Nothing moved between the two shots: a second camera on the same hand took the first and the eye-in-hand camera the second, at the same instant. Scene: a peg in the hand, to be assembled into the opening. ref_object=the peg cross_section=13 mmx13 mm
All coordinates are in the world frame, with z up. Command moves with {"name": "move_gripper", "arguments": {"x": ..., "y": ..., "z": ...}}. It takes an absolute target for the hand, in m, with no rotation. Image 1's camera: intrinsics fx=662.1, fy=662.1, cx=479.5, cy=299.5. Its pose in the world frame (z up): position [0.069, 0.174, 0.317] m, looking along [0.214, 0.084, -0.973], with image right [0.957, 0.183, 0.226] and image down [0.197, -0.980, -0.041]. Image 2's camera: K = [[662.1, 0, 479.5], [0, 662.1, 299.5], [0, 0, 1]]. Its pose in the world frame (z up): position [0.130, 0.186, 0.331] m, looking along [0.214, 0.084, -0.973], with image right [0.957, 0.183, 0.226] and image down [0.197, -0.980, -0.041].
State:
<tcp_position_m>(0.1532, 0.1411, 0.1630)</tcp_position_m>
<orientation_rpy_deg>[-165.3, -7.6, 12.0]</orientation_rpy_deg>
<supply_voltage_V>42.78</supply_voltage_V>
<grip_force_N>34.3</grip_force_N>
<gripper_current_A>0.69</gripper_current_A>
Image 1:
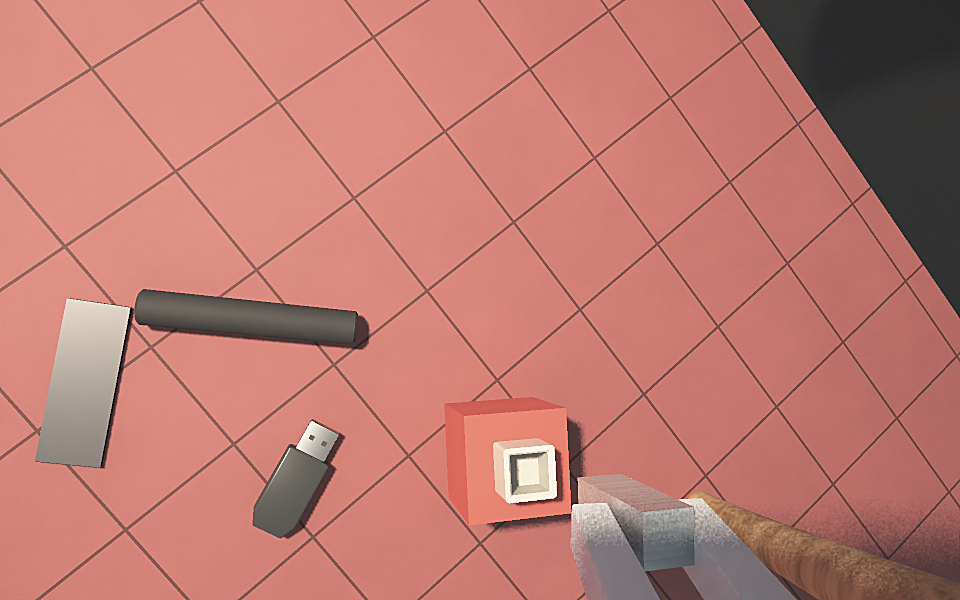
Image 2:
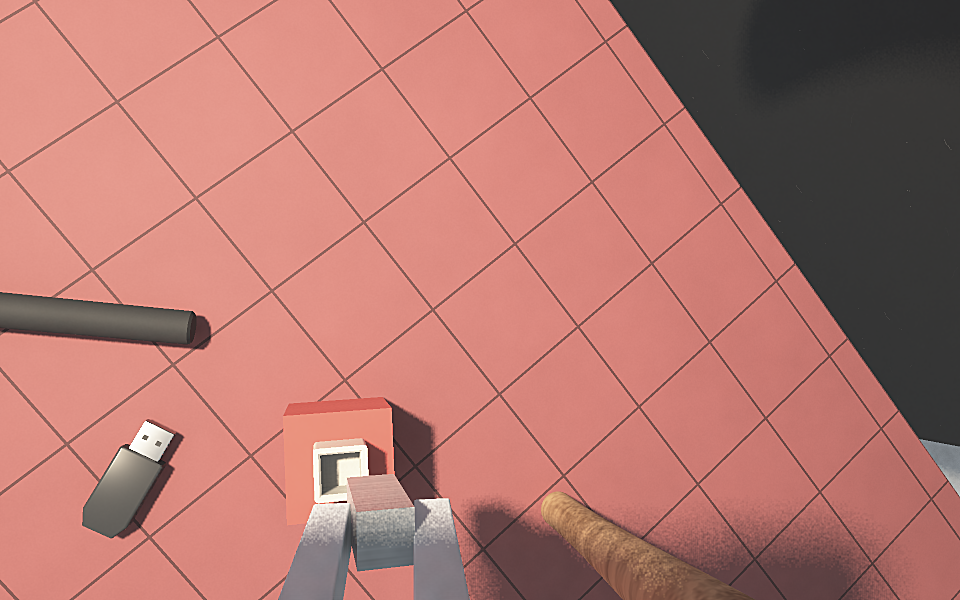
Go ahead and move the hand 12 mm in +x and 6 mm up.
{"name": "move_gripper", "arguments": {"x": 0.1652, "y": 0.1411, "z": 0.1690}}
